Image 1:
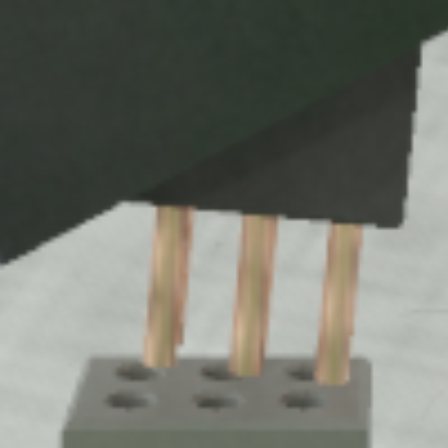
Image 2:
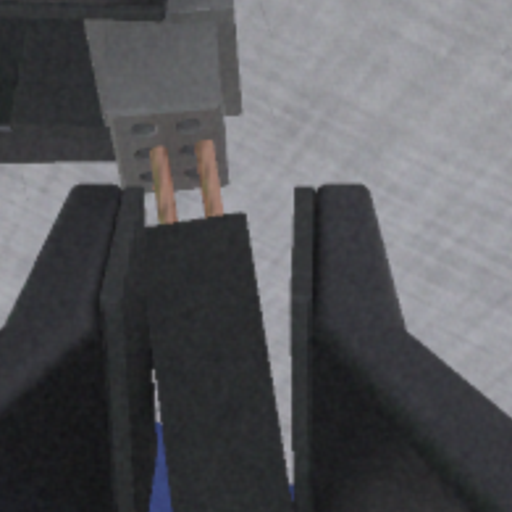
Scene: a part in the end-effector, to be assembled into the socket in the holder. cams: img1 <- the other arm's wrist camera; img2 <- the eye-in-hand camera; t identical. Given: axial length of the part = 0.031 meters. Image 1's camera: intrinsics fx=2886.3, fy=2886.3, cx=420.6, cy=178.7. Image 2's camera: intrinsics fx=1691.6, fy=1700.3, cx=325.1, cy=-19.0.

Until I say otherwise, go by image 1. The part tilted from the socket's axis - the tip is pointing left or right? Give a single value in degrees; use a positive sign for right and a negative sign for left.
-6.1
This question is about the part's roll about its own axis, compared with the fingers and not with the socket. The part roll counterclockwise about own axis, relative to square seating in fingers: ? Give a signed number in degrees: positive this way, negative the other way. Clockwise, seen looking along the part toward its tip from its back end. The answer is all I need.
-0.8
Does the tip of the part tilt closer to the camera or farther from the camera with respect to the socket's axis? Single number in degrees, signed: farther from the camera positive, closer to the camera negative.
-4.0
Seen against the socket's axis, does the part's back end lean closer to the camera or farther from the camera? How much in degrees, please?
4.0 degrees farther
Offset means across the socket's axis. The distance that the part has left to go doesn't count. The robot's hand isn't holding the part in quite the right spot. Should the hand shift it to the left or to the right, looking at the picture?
It should shift it to the left.
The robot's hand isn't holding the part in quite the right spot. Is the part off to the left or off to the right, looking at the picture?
It's off to the right.
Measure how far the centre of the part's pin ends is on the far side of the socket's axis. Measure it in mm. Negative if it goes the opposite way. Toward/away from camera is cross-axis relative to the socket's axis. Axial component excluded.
1
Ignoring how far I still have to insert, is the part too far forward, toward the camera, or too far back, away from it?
It's too far back.
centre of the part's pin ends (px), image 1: (247, 361)
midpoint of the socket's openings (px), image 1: (220, 385)
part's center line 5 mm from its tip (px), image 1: (258, 243)
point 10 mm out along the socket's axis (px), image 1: (216, 149)
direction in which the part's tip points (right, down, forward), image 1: [-0.10, 0.98, 0.18]
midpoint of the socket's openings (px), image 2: (170, 153)
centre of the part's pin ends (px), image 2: (184, 167)
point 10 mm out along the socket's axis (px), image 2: (175, 268)
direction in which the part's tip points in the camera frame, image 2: [-0.17, -0.84, 0.52]
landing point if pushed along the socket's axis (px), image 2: (183, 159)
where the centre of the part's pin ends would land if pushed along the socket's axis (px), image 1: (247, 377)
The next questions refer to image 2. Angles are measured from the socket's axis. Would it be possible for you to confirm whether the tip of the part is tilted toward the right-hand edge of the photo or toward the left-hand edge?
It is tilted toward the left-hand edge.
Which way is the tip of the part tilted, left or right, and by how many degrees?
Left, 4.7 degrees
